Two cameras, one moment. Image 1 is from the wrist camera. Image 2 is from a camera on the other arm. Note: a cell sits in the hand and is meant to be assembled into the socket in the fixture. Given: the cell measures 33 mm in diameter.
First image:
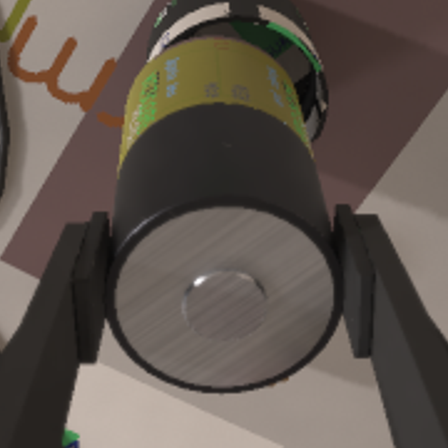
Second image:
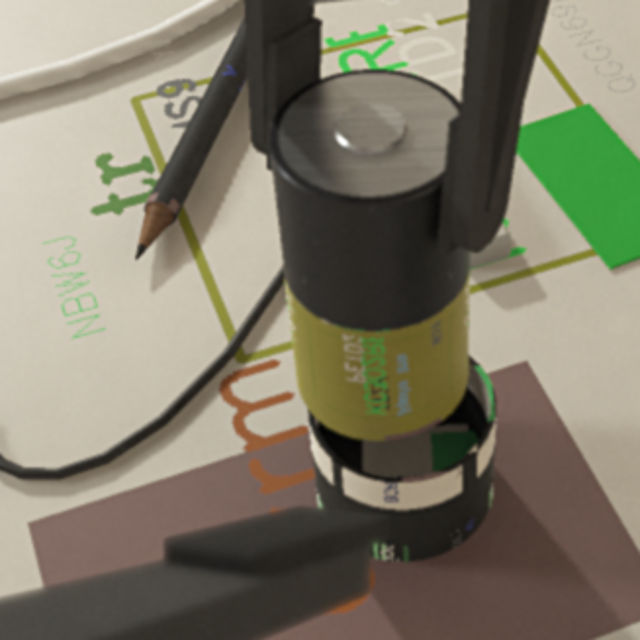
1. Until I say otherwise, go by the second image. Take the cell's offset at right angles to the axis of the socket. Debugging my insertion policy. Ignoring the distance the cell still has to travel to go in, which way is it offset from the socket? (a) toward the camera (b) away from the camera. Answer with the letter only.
b

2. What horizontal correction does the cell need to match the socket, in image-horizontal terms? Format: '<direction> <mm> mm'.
right 4 mm

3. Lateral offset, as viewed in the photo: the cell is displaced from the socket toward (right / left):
Left
